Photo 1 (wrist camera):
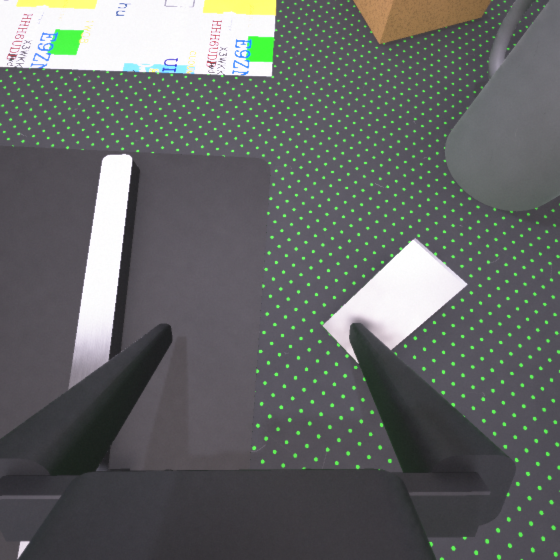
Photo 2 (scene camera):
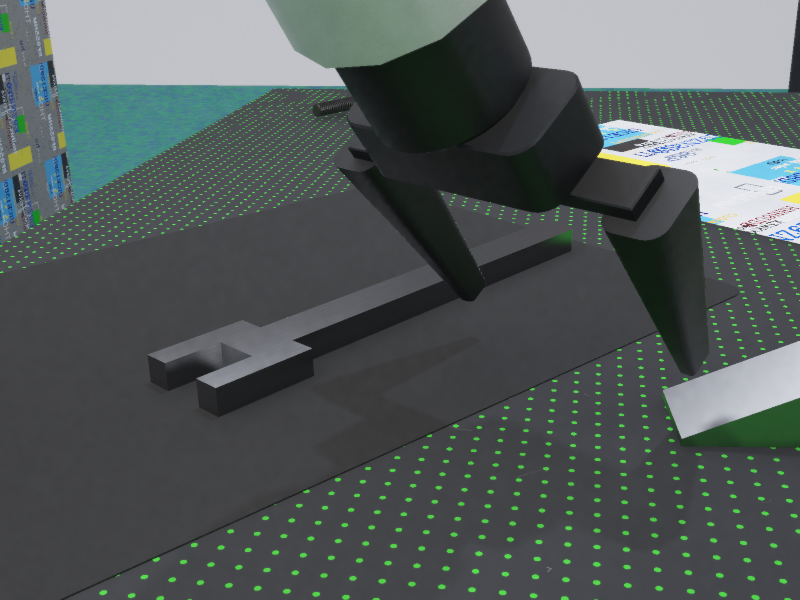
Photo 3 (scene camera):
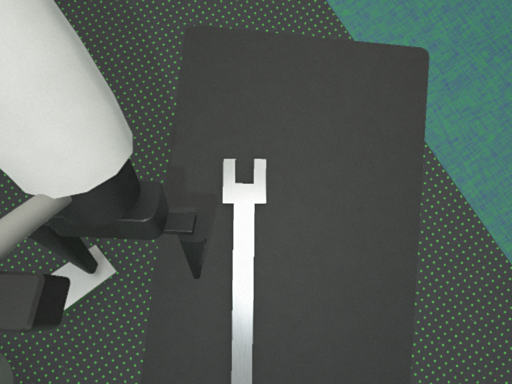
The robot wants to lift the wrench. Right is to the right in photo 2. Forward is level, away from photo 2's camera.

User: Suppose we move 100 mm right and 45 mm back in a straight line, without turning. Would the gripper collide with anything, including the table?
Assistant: Yes.
